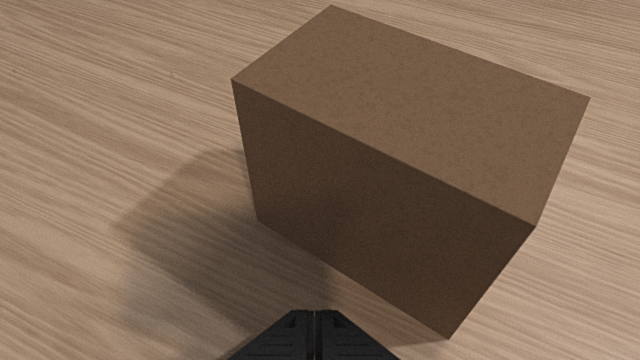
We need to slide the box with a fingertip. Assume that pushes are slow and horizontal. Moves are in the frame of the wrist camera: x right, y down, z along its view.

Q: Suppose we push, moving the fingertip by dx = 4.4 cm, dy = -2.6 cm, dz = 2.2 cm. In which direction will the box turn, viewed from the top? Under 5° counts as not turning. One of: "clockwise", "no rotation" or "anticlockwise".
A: anticlockwise
